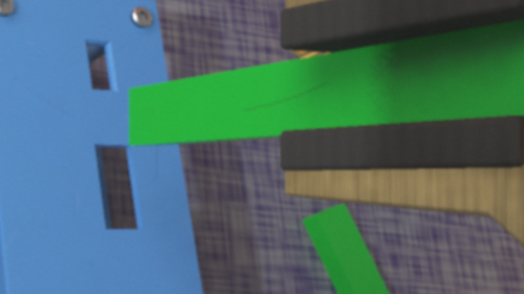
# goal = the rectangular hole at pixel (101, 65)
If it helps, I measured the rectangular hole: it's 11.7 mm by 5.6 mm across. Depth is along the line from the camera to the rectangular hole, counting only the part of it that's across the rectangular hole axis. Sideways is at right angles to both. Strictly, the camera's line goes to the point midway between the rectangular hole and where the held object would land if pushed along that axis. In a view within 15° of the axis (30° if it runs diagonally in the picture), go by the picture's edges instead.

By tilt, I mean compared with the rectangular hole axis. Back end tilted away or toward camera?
toward

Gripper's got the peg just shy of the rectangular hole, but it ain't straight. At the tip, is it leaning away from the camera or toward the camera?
Away

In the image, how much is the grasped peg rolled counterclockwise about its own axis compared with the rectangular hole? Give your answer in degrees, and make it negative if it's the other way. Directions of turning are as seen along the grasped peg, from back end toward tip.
1

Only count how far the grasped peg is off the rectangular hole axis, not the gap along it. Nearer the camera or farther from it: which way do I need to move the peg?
Farther from it.

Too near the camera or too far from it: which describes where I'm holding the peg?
Too near the camera.

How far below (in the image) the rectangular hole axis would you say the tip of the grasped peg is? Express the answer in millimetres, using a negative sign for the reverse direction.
14

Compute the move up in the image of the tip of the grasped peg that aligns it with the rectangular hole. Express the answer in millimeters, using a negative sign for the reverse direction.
14

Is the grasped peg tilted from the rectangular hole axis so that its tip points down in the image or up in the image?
up

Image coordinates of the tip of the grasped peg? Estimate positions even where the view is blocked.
[139, 117]

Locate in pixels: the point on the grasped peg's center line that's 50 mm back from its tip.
[357, 91]

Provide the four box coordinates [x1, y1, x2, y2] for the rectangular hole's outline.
[87, 41, 115, 89]

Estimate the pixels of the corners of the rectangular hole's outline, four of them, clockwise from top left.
[87, 41], [108, 43], [115, 89], [94, 88]

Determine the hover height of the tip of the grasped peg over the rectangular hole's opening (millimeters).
24 mm

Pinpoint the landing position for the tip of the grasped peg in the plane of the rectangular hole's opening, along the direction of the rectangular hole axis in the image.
[74, 151]
